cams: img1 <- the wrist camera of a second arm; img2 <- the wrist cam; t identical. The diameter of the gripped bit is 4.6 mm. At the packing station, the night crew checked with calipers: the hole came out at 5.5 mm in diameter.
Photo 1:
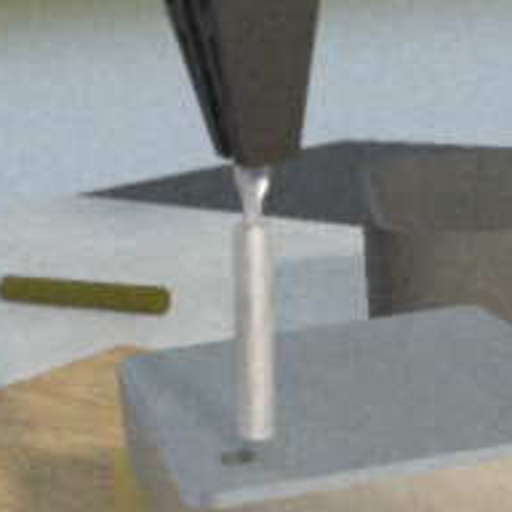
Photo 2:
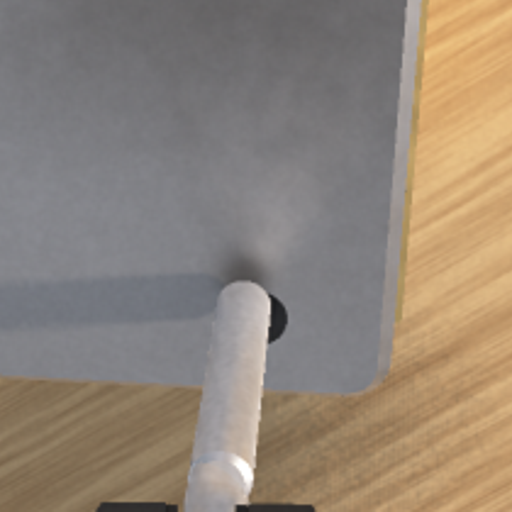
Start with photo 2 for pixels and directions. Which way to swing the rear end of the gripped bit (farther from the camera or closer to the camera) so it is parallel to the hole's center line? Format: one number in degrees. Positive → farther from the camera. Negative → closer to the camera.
+5
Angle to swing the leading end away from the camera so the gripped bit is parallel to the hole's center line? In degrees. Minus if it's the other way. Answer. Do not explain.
-5
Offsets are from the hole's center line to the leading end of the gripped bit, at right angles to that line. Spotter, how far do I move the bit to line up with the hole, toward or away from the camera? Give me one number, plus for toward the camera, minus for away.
-3 mm
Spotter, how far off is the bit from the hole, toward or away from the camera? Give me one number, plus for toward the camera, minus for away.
+3 mm
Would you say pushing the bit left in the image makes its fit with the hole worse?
Yes
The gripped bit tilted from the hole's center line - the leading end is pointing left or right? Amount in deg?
2 degrees right
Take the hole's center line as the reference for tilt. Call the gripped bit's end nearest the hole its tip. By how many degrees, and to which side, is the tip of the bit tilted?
2° to the right
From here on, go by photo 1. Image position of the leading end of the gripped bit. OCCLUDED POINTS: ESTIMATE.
(255, 438)
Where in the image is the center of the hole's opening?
(238, 457)
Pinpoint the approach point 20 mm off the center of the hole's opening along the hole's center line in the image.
(221, 296)
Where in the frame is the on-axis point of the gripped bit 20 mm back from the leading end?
(253, 275)
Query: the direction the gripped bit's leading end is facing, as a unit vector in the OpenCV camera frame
[0.00, 0.96, 0.29]
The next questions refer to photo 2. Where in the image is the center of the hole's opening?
(255, 318)
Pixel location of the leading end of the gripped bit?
(244, 303)
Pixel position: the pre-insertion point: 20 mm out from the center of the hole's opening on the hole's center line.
(248, 470)
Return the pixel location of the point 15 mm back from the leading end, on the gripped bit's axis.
(231, 398)
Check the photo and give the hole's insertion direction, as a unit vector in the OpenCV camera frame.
[0.02, -0.32, 0.95]
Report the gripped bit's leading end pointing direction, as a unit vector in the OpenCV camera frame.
[0.05, -0.23, 0.97]
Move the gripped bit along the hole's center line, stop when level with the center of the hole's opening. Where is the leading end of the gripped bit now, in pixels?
(244, 292)
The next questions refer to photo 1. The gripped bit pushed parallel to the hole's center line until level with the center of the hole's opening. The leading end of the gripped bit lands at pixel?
(256, 451)
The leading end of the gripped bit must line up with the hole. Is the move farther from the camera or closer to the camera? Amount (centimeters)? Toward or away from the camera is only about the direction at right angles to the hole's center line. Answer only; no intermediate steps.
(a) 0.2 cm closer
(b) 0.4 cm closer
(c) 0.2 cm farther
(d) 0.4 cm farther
a
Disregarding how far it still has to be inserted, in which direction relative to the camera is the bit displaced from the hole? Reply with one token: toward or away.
away
